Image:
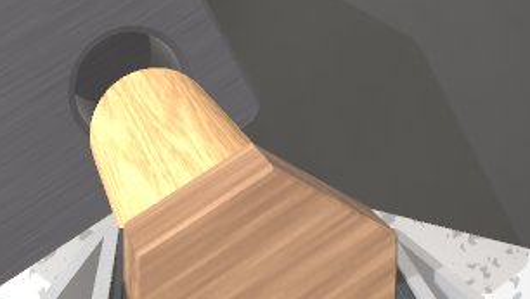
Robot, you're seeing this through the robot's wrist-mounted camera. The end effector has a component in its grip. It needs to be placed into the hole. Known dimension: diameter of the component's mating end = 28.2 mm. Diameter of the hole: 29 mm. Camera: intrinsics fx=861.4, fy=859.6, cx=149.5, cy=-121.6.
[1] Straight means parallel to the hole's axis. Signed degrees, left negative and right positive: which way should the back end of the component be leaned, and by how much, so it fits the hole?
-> +2°
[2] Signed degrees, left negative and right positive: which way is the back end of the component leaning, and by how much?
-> -2°
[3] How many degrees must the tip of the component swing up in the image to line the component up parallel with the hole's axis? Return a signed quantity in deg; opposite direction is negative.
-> 0
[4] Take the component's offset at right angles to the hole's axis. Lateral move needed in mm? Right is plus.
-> 2.3 mm
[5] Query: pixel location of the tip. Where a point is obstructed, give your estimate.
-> [152, 129]
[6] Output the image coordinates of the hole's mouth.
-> [131, 88]
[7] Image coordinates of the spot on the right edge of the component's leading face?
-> [206, 126]
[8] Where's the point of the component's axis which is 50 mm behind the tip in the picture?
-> [210, 224]
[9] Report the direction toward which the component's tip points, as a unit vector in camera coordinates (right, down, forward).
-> [-0.19, -0.02, 0.98]
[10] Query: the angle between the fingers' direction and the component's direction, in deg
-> 12 deg
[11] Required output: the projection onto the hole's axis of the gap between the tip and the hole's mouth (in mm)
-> 34.1 mm
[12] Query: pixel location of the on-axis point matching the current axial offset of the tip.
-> [162, 128]
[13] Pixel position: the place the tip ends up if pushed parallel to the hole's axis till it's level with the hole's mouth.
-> [122, 89]
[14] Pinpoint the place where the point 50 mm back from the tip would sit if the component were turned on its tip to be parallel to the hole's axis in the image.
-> [222, 222]
